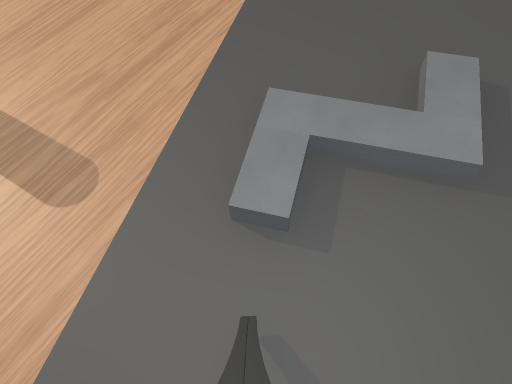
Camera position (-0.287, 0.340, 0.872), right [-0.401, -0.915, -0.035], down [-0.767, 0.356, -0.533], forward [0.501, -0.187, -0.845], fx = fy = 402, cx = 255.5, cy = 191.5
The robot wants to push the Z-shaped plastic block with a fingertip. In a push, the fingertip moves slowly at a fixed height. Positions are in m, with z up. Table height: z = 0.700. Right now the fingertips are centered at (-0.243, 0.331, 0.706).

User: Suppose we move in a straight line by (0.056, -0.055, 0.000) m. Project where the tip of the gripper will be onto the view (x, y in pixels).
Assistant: (304, 170)

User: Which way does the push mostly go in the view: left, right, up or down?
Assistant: up

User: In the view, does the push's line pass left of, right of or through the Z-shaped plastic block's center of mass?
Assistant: Left of it

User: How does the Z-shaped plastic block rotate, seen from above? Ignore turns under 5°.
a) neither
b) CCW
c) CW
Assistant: c
